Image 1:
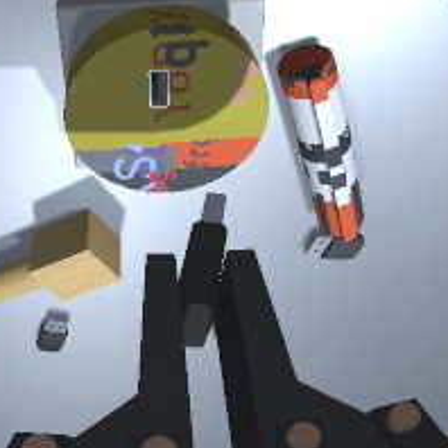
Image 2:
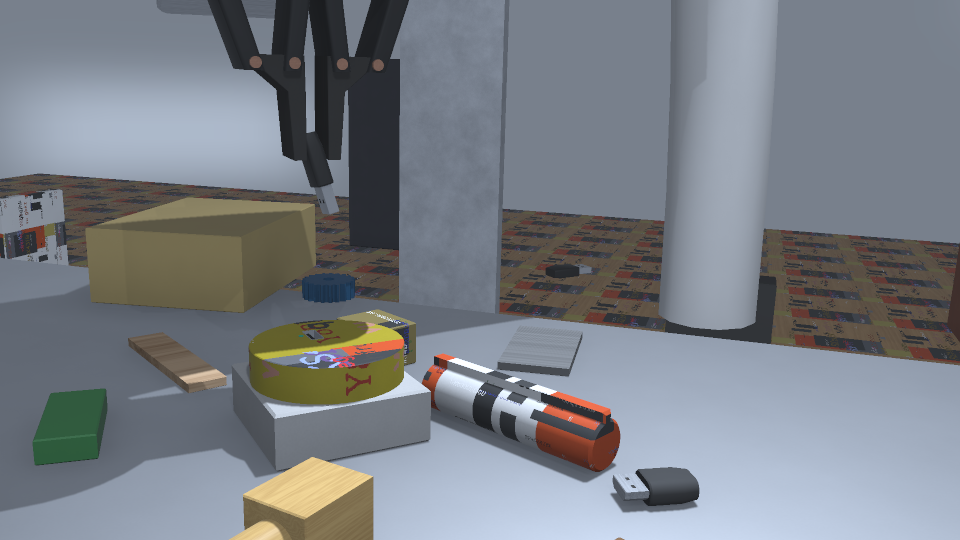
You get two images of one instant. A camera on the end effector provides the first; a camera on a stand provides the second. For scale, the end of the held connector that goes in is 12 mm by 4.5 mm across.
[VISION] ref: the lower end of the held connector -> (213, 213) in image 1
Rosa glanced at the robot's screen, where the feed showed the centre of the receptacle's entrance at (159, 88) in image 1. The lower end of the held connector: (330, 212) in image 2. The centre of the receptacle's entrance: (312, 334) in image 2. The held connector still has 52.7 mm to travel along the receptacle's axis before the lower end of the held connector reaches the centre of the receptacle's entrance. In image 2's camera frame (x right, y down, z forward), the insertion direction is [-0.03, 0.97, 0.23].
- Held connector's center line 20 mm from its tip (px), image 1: (201, 273)
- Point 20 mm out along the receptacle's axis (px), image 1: (164, 129)
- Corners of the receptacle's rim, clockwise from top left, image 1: (150, 71), (167, 70), (167, 105), (151, 106)
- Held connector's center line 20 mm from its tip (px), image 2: (316, 166)
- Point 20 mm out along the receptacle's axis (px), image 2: (312, 289)
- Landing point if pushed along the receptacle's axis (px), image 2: (332, 332)
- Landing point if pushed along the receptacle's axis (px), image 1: (188, 86)
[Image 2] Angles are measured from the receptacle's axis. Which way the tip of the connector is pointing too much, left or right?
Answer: It points too much to the right.
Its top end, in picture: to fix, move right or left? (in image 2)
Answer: right
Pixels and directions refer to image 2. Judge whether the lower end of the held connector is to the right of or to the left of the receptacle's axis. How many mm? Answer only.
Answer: 8 mm right
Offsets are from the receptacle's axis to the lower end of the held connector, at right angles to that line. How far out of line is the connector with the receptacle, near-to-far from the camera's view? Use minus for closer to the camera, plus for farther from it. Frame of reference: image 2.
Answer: +3 mm
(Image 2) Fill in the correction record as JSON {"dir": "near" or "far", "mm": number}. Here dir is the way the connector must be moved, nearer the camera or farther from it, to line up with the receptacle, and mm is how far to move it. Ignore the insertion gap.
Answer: {"dir": "near", "mm": 3}
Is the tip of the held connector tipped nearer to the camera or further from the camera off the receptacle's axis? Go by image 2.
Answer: Nearer
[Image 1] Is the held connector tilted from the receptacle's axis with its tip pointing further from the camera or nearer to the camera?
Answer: Further
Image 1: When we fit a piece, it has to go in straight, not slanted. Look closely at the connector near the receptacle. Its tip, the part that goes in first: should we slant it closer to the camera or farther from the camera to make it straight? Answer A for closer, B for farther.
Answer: A
